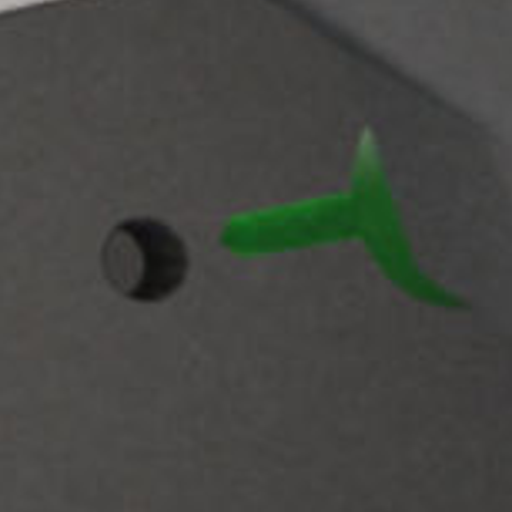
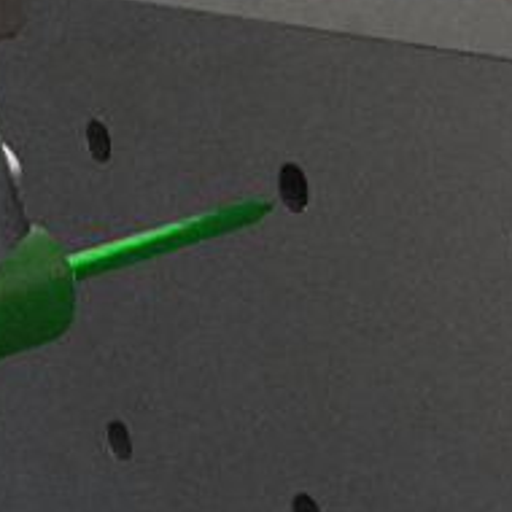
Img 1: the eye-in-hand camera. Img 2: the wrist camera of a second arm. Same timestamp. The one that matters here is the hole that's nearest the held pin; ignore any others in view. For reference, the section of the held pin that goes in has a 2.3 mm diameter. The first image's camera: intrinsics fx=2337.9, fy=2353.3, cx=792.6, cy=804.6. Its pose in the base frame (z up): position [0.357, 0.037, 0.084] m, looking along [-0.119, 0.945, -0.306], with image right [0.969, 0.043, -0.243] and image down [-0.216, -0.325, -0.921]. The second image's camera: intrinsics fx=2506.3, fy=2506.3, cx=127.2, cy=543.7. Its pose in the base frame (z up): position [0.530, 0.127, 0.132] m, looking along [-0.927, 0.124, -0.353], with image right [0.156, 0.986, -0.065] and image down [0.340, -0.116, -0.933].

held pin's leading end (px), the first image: (221, 240)
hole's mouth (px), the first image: (145, 260)
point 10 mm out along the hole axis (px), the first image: (169, 258)
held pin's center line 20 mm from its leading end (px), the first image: (365, 213)
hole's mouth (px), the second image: (292, 188)
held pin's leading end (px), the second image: (274, 203)
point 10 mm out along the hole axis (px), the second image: (202, 208)
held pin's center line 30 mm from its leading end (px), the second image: (30, 283)
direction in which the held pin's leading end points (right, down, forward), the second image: [0.69, -0.30, 0.66]
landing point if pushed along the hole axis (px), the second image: (318, 193)
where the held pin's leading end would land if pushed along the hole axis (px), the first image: (208, 241)
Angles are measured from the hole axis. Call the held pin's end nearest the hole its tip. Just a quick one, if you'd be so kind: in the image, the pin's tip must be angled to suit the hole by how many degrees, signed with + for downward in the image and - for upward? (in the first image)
-2.9°
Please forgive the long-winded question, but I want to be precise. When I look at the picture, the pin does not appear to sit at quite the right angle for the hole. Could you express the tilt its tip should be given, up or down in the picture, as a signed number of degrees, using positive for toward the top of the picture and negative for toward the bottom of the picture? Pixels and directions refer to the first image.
+2.9°
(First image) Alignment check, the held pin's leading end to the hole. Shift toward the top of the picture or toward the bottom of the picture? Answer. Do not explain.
down
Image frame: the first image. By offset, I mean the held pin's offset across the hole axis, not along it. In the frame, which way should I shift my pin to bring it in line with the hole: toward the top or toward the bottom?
bottom
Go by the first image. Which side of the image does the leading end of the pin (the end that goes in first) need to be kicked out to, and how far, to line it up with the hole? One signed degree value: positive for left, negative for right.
-11.5°
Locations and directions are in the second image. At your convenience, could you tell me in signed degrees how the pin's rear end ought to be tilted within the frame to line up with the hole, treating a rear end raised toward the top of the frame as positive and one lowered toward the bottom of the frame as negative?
+3.5°
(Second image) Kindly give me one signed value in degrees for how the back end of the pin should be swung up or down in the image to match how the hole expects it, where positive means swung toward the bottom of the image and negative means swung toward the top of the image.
-3.5°
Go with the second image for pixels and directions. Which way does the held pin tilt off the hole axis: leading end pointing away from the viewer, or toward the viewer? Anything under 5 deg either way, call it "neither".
away
